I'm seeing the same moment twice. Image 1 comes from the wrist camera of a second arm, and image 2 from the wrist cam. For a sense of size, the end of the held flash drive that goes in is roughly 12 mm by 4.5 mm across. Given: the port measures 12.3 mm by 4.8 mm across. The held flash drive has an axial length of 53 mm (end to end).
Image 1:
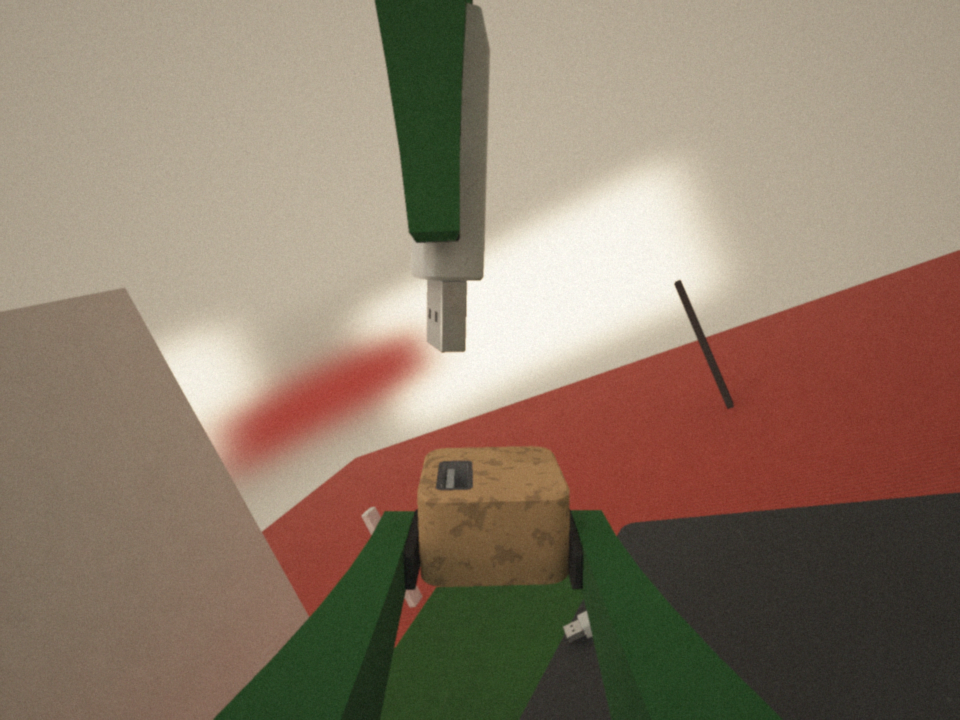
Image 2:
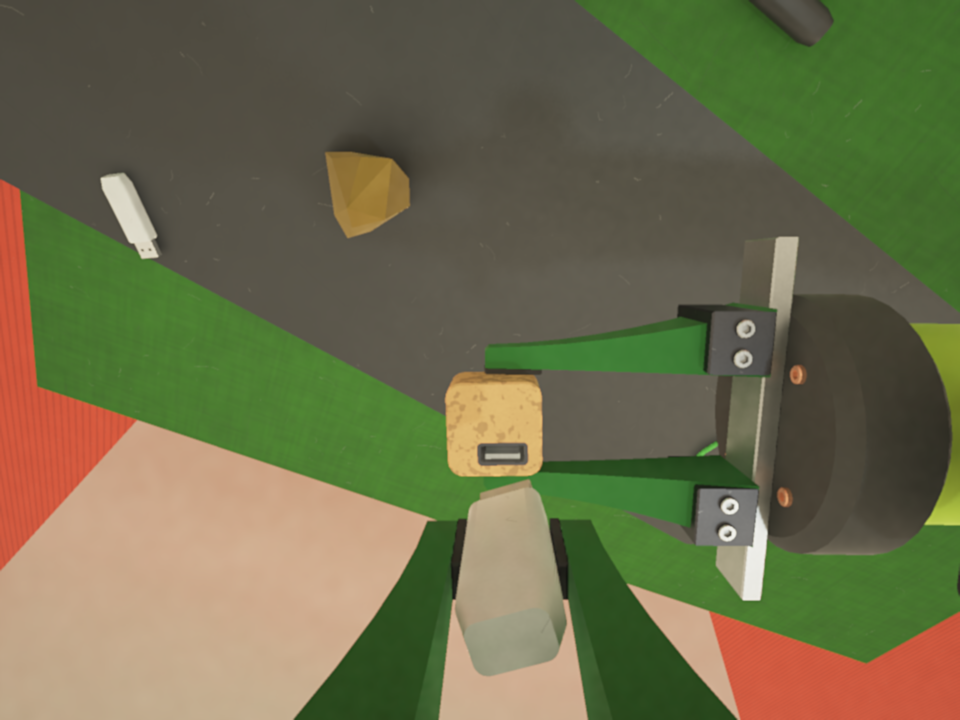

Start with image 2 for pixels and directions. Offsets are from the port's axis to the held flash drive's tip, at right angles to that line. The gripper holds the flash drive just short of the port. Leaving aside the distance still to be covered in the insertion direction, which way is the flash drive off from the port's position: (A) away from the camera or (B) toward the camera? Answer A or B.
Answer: A
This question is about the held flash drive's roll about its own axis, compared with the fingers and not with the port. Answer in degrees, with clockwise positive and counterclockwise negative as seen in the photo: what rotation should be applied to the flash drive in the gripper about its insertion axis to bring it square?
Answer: +16°
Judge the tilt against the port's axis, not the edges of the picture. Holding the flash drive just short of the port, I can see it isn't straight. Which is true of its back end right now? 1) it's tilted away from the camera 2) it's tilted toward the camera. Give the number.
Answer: 2
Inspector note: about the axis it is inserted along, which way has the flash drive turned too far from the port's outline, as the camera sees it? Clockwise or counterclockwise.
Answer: counterclockwise
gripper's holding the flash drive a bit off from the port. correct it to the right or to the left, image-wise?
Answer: to the left
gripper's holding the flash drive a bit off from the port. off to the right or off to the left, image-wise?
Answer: to the right
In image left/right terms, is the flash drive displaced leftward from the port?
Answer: No
